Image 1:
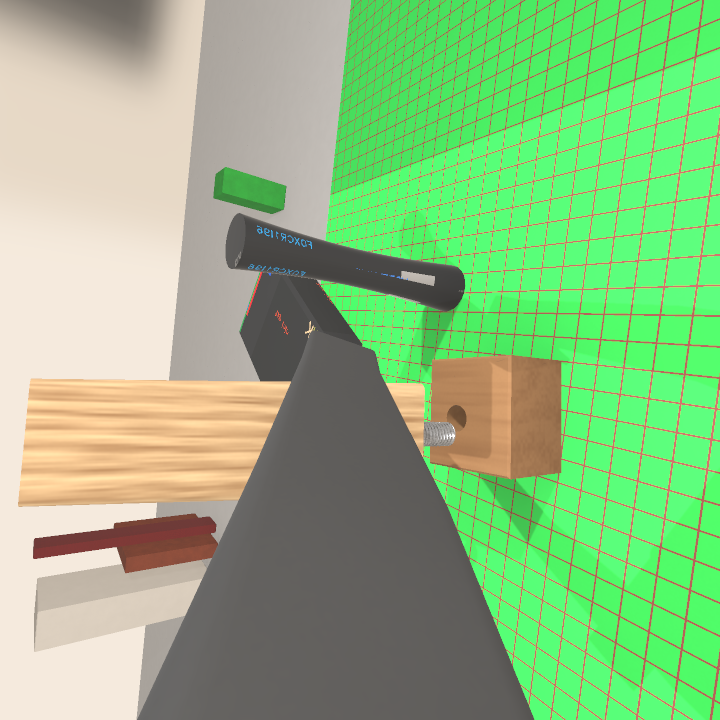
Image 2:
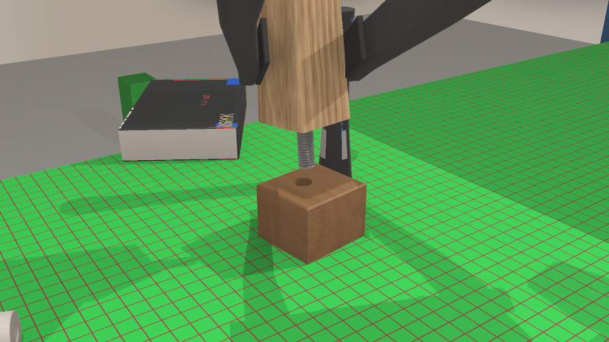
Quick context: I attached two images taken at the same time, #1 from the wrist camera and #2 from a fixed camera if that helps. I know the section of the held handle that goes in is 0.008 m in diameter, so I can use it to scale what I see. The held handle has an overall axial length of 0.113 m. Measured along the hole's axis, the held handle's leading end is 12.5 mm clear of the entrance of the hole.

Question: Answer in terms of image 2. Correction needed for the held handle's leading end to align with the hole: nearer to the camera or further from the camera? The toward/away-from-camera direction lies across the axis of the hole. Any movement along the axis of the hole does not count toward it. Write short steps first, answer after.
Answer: Image 2: leading end at [306, 166], hole at [302, 182]
Image 1: leading end at [448, 433], hole at [456, 418]
Let g be the gap along the axis, d the offset away from image 2's camera, and s the offset to the right in image 2
s ≈ 2.1 mm
In image 2 it looks 7.5 mm out along the axis: 0.9 g + 0.43 d = 7.5
In image 1 it looks 5.1 mm across the axis (down is positive): -0.73 d - 0.69 s = 5.1
Solving: g = 12.6 mm, d = -9.0 mm
Final answer: Further
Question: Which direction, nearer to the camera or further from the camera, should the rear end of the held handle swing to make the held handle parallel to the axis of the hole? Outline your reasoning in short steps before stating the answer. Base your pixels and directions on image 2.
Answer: If it were straight, the held handle would be seen about 66° from end-on
It's seen about 70° from end-on
Its rear end leans 70 - 66 = 4° further from the camera, so its leading end points nearer to the camera
Final answer: Nearer
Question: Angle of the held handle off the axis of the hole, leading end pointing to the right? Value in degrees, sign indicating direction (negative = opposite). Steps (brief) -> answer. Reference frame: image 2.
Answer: Leading end at [306, 166]
50 mm back along its center line: [300, 60]
If it were straight, that would be at [306, 61]
The difference has a component of 5.7 px to the left
At about 2.27 px/mm, that's 5.7 / 2.27 = 2.5 mm
Its rear end leans asin(2.5 / 50) = 3° that way, so its leading end points to the right
Final answer: 3
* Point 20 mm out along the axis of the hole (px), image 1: [415, 418]
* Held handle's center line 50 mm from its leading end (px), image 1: [309, 434]
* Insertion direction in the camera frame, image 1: [0.81, 0.07, 0.58]
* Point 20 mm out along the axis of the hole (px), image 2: [302, 144]
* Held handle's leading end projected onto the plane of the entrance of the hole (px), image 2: [306, 189]
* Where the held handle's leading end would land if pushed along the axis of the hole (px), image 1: [473, 433]
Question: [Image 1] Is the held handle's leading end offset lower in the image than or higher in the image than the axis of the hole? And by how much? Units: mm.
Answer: Lower, 5.3 mm
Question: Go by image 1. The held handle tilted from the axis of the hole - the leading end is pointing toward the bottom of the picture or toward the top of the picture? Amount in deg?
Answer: Down, 1 degree
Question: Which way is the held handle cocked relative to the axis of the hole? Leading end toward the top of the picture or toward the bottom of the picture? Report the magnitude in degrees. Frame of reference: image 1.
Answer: Down, 1 degree
